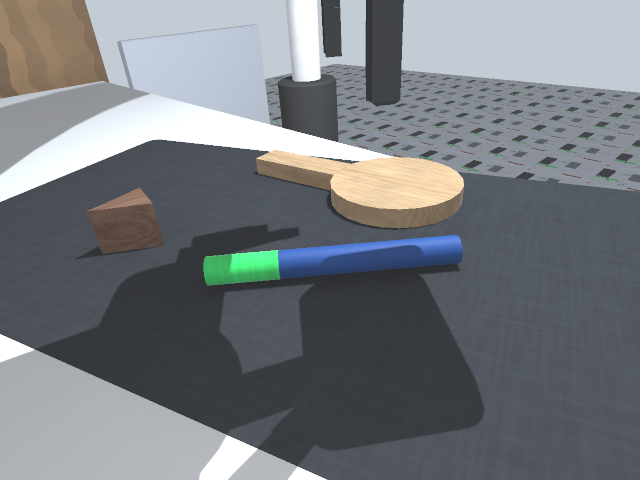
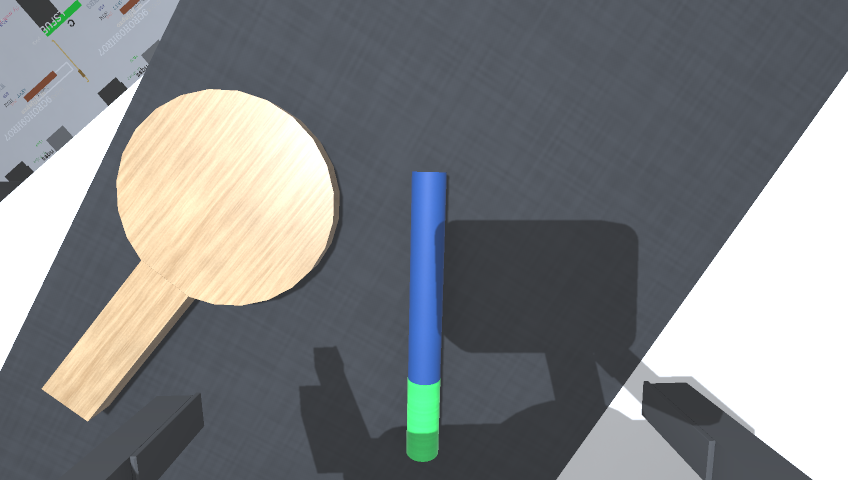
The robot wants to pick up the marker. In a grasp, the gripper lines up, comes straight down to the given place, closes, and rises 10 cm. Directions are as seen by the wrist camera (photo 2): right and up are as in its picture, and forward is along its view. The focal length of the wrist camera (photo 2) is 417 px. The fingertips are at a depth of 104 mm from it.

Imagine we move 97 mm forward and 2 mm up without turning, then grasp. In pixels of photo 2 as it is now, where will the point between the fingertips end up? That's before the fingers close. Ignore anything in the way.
[424, 320]

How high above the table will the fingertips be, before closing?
9 mm

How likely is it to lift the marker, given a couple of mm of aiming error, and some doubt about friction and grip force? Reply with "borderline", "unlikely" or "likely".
borderline
